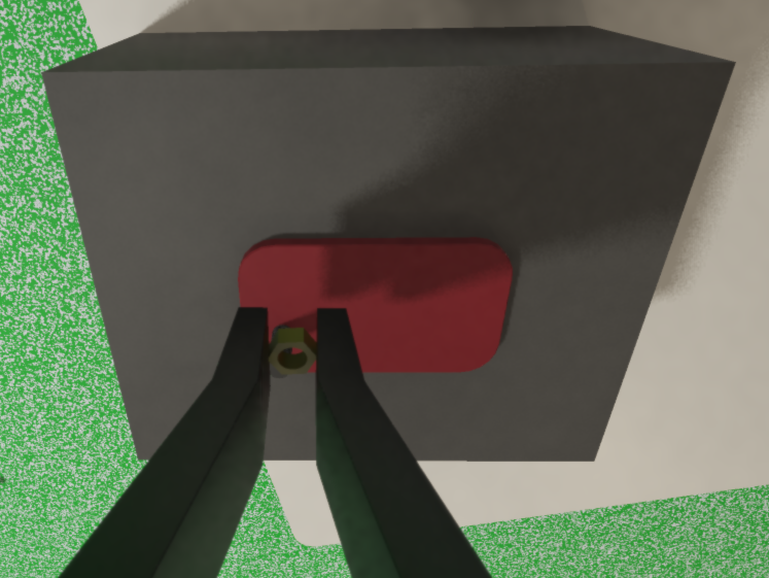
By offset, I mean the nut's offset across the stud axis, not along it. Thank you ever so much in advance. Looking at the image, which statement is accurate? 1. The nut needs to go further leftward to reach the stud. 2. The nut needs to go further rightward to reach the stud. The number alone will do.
1

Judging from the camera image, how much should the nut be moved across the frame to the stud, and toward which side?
3 mm toward the left

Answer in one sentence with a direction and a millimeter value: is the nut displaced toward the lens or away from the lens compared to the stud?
It is displaced 14 mm toward the lens.

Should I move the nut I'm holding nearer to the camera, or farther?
I should move it farther.

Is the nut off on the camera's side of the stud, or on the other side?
the camera's side

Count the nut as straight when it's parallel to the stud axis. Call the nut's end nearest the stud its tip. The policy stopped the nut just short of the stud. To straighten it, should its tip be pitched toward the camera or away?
Its tip should be pitched away from the camera.
